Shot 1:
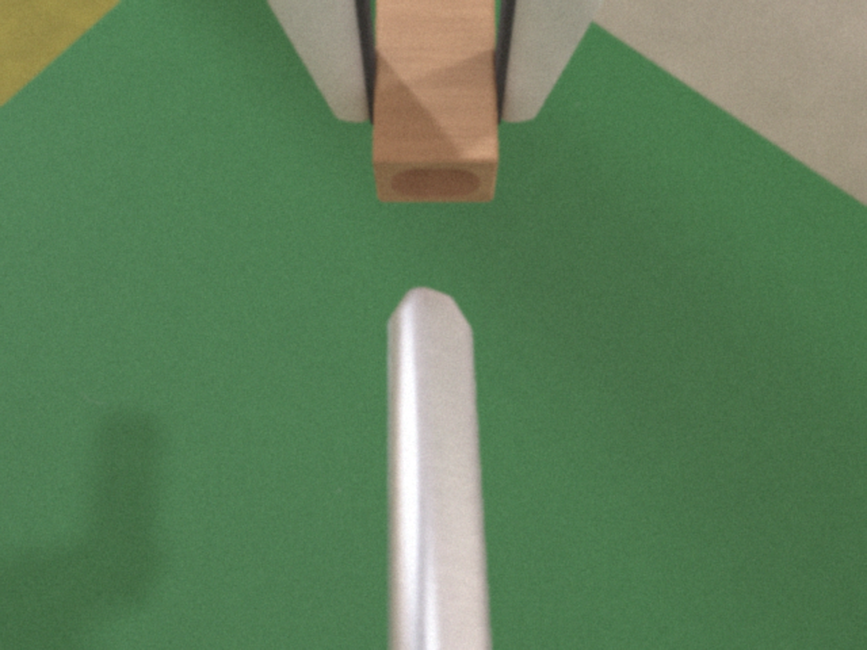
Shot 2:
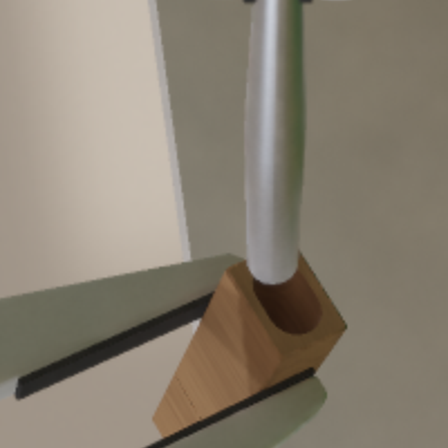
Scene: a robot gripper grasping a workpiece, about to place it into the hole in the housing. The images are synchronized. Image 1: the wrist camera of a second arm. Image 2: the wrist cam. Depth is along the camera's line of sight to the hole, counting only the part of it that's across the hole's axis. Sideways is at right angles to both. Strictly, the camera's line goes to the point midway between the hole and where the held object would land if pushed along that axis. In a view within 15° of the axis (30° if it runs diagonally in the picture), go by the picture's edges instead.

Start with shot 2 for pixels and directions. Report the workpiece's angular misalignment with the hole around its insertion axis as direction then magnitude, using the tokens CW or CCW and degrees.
CW 33
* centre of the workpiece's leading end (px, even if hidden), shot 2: (273, 259)
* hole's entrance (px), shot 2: (287, 297)
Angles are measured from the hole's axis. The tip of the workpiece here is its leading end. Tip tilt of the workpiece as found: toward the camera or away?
As found, the tip is tilted 13° away from the camera.
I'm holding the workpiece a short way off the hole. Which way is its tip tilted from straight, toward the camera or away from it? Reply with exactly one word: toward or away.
away
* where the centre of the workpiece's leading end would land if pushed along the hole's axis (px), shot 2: (236, 325)
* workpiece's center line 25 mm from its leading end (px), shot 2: (274, 173)
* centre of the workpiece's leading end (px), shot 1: (429, 300)
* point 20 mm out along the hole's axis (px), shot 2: (328, 228)
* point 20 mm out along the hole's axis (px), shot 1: (435, 327)
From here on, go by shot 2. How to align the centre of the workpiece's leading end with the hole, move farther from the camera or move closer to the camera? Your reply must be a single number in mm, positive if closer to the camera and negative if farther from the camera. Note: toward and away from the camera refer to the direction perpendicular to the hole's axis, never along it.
-8.2
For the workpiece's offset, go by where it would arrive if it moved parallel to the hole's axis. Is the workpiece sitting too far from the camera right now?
No
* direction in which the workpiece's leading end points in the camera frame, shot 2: [0.01, 0.32, 0.95]
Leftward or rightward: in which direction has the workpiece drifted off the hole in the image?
Leftward
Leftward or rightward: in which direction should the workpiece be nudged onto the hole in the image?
Rightward
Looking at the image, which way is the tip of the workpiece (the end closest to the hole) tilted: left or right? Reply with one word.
right
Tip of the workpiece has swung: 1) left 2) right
2
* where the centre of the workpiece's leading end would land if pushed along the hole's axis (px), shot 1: (429, 148)
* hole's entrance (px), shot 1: (435, 183)
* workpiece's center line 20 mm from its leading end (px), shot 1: (434, 458)
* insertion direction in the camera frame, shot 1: [0.00, -0.95, 0.30]
